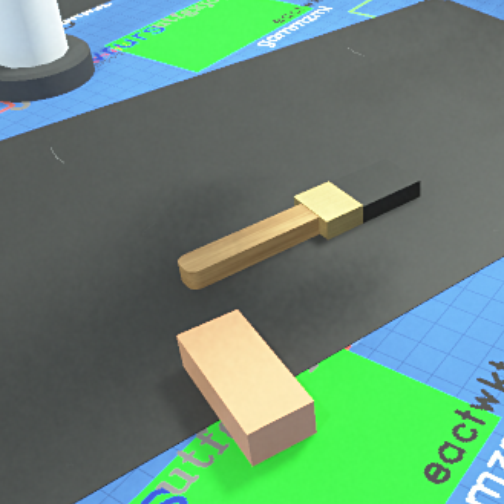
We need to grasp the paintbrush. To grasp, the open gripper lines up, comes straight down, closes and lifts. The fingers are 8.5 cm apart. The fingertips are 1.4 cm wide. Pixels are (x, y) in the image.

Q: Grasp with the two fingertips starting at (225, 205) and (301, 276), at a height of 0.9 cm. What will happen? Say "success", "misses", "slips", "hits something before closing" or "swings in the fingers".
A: success
